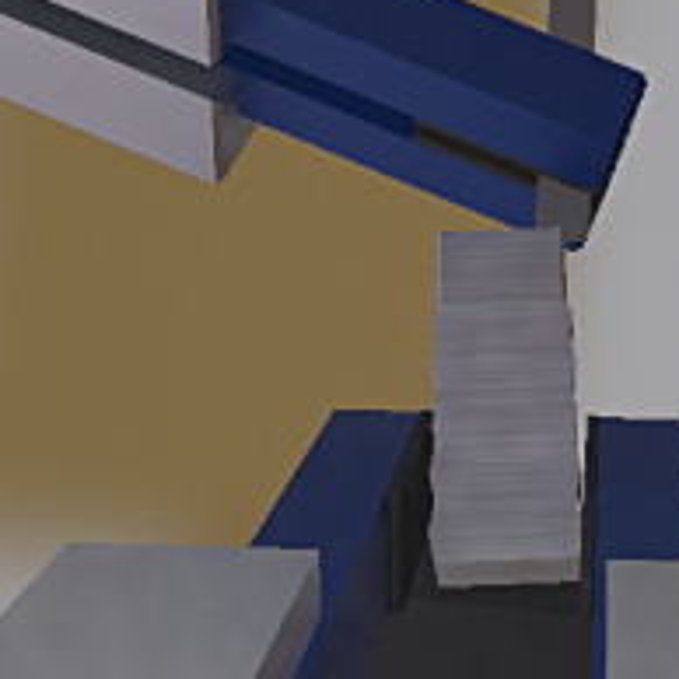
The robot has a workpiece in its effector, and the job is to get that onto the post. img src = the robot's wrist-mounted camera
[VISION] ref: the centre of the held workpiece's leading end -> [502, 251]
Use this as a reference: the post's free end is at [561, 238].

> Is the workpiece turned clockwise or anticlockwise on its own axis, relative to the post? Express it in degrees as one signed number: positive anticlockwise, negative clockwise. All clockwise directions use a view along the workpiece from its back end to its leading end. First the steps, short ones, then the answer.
Across its leading end, its midline runs from [440, 254] to [564, 249]
Matched to the post, that would run from [440, 254] to [564, 249]
So it's rolled about 0°
So: 0

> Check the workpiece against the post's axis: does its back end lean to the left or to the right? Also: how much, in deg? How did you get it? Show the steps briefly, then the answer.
Leading end at [502, 251]
30 mm back along its center line: [506, 452]
If it were straight, that would be at [487, 452]
The difference has a component of 18.9 px to the right
At about 8.27 px/mm, that's 18.9 / 8.27 = 2.3 mm
Its back end leans asin(2.3 / 30) = 4° that way, so its leading end points to the left
So: Right, 4 degrees

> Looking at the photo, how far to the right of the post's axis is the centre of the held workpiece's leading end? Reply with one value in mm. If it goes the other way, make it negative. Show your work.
Leading end at [502, 251], post at [561, 238]
Gap along the axis ≈ 2.4 mm
Pushed straight on, it lands at [503, 237]
Its miss has a component of 57.8 px to the left
Scale that way ≈ 7.47 px/mm
Offset = 57.8 / 7.47 = 7.7 mm
So: -7.7

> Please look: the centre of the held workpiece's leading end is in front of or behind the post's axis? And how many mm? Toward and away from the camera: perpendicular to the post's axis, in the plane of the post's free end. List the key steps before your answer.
Leading end at [502, 251], post at [561, 238]
Gap along the axis ≈ 2.4 mm
Pushed straight on, it lands at [503, 237]
Its miss has a component of 3.1 px away from the viewer
Scale that way ≈ 4.47 px/mm
Offset = 3.1 / 4.47 = 0.7 mm
So: Behind, 0.7 mm

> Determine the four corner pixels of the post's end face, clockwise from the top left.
[534, 235], [588, 236], [588, 241], [535, 240]

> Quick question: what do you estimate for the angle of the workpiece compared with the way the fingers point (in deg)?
42 degrees

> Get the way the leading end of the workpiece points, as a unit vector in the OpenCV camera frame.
[-0.04, -0.83, 0.56]

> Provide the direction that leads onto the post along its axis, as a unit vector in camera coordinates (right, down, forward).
[0.04, -0.83, 0.56]

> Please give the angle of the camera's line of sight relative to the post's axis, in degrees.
53 degrees

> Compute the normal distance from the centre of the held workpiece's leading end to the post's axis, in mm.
7.8 mm
